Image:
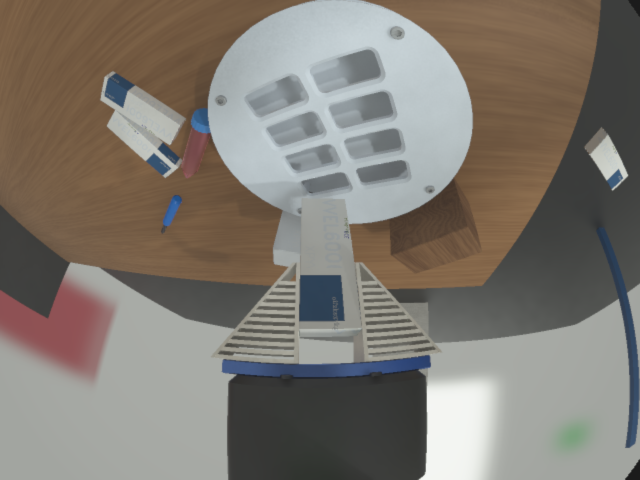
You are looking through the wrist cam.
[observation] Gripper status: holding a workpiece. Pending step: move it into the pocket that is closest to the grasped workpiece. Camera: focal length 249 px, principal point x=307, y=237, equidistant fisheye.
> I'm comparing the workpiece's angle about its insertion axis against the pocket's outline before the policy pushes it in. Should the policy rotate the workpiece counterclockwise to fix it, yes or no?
Yes.
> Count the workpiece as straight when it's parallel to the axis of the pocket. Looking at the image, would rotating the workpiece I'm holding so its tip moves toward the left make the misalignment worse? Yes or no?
Yes
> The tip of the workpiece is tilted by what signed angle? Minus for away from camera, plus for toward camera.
-7.7°
